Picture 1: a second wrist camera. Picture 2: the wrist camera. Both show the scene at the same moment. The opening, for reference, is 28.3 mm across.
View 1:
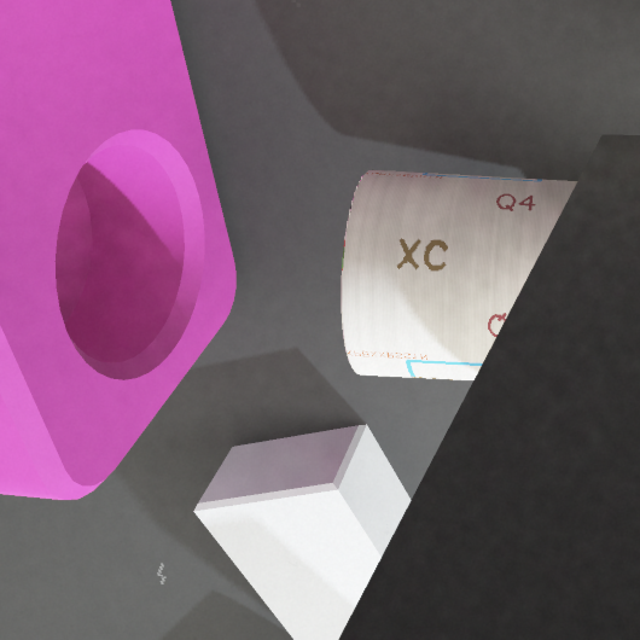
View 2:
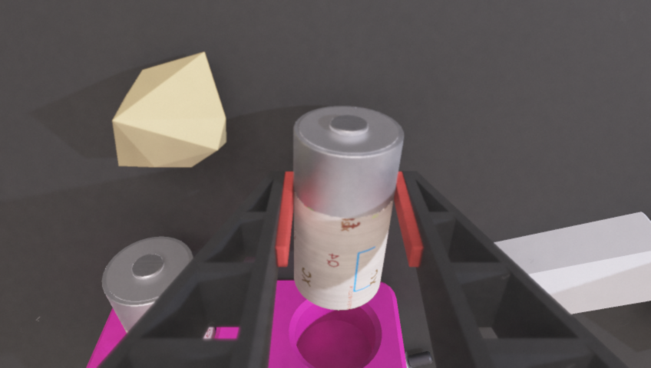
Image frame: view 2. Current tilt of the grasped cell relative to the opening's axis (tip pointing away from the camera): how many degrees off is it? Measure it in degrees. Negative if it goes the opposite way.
-5
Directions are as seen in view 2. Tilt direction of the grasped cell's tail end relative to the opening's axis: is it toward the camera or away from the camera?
away
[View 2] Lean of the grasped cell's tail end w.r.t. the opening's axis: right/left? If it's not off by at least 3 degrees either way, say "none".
none
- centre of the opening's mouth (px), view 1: (140, 255)
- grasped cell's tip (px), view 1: (365, 272)
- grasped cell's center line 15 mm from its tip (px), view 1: (483, 278)
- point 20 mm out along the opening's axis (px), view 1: (289, 266)
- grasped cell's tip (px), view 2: (336, 275)
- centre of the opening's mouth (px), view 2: (335, 329)
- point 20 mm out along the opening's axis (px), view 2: (336, 295)
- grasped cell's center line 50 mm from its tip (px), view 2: (348, 127)
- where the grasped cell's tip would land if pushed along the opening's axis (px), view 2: (335, 329)
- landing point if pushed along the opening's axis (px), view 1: (140, 255)
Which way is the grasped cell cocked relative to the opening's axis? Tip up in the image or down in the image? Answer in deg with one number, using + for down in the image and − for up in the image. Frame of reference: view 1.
+1
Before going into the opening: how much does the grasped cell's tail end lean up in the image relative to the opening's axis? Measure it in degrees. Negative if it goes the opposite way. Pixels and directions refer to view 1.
+1
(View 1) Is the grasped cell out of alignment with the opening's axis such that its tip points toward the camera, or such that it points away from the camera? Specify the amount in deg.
toward, 6 degrees
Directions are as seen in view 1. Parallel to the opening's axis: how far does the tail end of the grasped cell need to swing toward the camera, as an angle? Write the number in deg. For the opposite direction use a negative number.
+6
